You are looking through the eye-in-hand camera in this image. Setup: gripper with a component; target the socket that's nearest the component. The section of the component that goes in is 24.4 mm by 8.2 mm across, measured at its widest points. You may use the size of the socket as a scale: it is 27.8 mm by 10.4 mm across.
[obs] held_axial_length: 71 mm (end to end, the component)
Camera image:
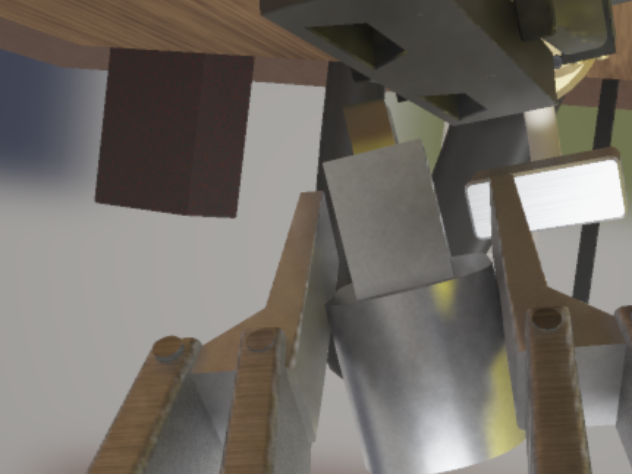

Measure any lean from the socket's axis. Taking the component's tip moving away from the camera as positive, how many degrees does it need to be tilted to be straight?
9°
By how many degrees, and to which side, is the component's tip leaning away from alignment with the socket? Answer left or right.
10 degrees, left
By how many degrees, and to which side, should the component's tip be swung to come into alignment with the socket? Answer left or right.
10 degrees, right
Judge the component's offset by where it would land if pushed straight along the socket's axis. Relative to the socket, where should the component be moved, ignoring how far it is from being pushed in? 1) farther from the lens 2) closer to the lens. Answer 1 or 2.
2
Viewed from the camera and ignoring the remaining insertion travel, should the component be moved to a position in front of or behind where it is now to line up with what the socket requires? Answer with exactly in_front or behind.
in_front
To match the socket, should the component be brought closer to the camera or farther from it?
Closer
